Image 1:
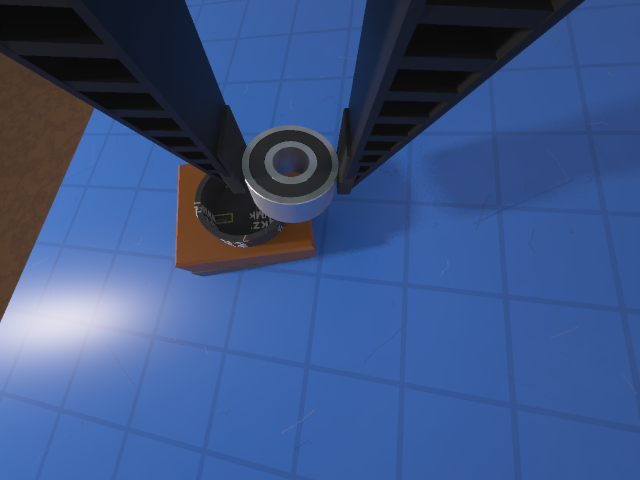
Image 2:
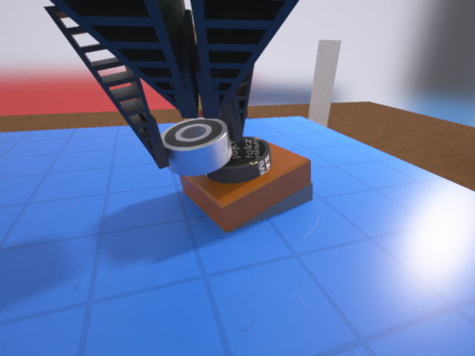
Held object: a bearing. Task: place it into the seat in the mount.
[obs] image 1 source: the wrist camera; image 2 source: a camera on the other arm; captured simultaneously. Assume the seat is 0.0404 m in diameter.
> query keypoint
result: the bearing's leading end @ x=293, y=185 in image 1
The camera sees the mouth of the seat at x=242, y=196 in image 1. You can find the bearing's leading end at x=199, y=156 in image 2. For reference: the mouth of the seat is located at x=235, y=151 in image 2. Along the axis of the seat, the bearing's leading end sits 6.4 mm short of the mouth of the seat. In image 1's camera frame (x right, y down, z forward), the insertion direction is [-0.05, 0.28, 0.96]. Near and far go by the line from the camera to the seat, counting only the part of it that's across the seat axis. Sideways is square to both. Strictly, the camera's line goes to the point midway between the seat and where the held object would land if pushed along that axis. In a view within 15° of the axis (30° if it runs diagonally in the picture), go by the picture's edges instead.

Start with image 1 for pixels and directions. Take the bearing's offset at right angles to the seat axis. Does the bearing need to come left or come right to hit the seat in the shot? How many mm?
Left, 24.8 mm
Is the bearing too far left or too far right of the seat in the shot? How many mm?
Right, 24.8 mm
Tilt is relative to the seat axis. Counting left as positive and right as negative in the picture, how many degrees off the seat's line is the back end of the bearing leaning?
-3°
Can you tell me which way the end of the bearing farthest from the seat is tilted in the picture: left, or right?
Right
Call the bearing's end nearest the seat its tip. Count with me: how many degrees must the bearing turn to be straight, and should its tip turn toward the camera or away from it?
4 degrees, away from the camera.
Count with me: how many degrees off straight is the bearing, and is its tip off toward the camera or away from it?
4 degrees, toward the camera.
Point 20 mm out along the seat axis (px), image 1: x=228, y=174
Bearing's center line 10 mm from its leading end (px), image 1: x=291, y=172
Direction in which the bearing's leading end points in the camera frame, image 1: [-0.07, 0.35, 0.93]
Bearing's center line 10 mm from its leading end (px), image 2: x=195, y=142
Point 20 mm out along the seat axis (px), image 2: x=230, y=122
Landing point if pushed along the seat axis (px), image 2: x=201, y=165
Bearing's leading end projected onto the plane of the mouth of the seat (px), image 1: x=294, y=191
